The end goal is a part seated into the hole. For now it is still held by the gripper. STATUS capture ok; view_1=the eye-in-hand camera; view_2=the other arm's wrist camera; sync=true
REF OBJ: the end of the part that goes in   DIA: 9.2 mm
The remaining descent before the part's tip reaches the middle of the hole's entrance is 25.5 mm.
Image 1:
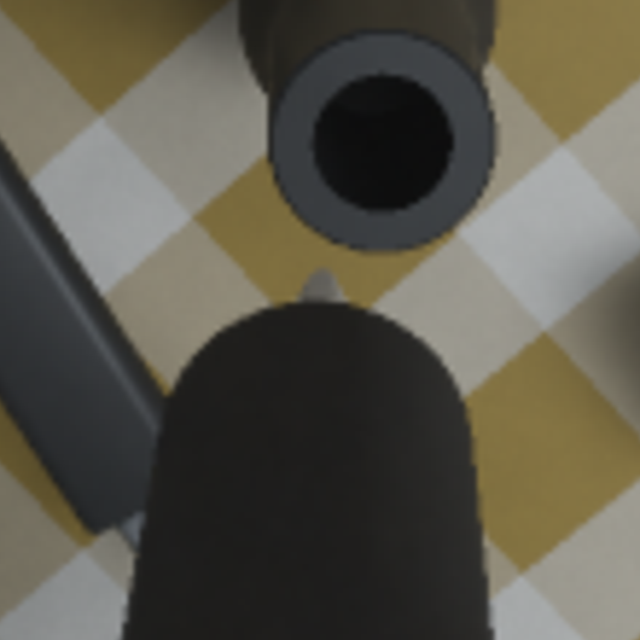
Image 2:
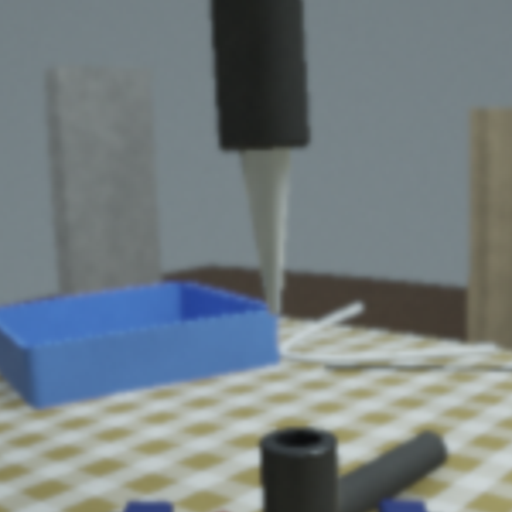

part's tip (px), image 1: (322, 283)
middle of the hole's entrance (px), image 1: (382, 143)
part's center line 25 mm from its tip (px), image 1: (316, 414)
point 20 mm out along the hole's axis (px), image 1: (391, 219)
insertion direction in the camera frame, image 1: [0.00, -0.37, 0.93]
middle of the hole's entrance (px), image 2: (298, 438)
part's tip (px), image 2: (273, 314)
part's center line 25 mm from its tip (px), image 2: (266, 177)
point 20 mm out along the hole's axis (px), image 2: (295, 339)
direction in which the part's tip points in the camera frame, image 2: [0.05, 0.94, 0.35]
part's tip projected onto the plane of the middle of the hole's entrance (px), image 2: (278, 445)
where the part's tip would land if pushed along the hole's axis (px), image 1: (318, 180)
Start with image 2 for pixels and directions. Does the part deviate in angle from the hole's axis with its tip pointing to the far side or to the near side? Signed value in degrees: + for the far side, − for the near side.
0
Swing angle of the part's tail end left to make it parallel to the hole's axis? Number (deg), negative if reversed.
-1
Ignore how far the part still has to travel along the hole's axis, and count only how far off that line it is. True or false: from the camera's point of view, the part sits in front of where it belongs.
True
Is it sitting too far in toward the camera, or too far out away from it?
Too far in toward the camera
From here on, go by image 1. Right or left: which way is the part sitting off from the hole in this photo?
left
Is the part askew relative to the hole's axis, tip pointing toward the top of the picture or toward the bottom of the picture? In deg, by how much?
0°
